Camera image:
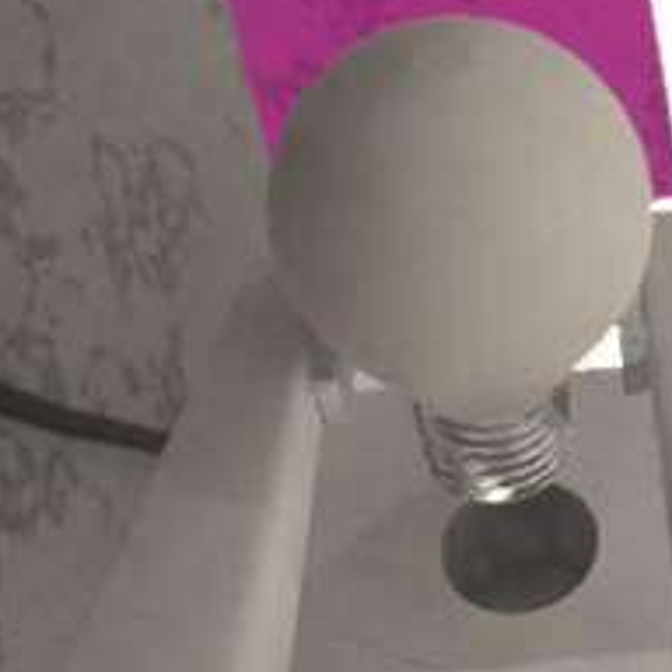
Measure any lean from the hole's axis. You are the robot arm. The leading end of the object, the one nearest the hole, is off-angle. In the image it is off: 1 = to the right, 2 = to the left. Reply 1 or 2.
2
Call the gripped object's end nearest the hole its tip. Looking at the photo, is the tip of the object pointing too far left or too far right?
It's pointing too far left.
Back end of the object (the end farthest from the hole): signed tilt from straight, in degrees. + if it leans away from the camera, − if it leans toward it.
-6°
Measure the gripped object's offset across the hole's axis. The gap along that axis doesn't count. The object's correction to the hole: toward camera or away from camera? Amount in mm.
Toward camera, 6.0 mm.
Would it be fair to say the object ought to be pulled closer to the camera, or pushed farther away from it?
pulled
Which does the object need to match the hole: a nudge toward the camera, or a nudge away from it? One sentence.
It needs a nudge toward the camera.
